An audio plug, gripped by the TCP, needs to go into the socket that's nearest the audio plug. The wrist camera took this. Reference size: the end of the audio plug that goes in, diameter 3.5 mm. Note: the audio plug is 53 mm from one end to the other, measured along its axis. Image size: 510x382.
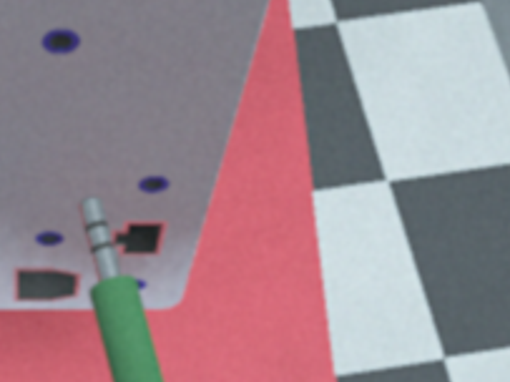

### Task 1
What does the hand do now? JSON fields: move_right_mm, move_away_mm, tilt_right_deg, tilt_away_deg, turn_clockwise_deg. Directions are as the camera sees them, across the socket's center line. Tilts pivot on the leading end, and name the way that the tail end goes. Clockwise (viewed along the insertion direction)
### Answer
{"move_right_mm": -3.8, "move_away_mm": -2.2, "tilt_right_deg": -13, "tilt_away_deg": -7, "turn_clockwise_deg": 0}
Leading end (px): [89, 200]
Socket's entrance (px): [60, 41]
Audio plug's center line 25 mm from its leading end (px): [131, 355]
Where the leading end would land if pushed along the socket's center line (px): [85, 49]
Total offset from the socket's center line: 0.44 cm
